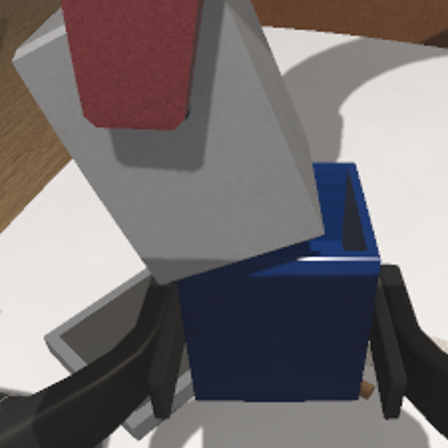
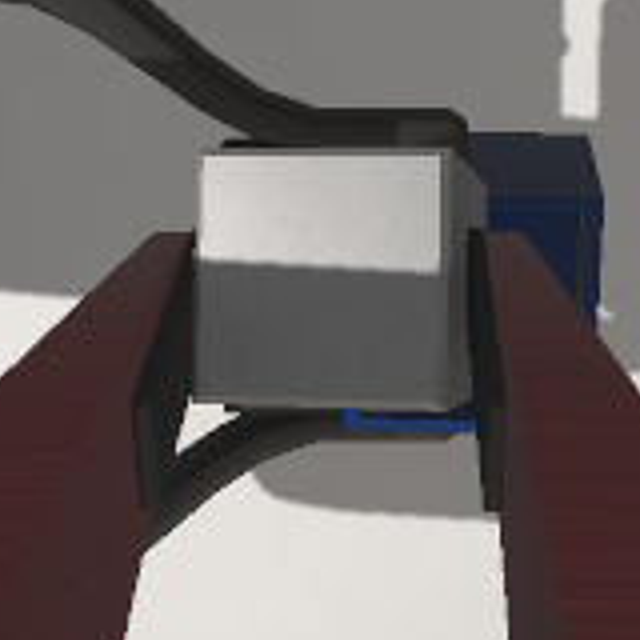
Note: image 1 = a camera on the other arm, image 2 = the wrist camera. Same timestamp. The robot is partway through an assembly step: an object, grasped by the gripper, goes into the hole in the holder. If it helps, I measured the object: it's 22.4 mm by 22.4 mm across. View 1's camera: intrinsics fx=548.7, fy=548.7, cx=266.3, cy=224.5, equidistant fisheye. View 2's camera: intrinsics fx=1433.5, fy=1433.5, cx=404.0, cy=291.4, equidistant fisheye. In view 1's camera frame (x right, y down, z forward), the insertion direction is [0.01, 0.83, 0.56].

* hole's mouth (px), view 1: (277, 203)
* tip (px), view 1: (241, 210)
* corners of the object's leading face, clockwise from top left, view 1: (182, 191), (305, 149), (319, 236), (167, 283)
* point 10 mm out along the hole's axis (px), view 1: (277, 146)
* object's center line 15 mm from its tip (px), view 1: (195, 123)
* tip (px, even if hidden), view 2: (384, 287)
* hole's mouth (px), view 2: (470, 318)
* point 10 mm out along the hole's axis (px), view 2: (468, 351)
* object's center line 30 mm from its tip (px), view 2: (329, 278)
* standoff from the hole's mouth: 4.6 mm
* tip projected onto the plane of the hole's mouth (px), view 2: (387, 274)
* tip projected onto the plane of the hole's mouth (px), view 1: (242, 237)
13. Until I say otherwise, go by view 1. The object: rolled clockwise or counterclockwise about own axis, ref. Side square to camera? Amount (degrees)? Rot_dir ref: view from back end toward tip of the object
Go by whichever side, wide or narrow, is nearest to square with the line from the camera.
clockwise, 17°
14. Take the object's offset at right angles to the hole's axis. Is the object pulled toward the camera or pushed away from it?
pulled
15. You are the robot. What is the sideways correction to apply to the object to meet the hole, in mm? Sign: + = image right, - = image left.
+5.3 mm
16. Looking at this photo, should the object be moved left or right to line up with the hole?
It should be moved right.
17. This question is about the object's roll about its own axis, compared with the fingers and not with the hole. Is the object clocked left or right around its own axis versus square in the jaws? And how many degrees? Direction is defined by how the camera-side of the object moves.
left, 1°
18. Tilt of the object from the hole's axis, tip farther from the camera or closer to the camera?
farther
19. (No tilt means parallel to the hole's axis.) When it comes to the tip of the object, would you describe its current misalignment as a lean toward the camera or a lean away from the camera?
Away
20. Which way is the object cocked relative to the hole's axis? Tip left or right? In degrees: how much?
right, 21°
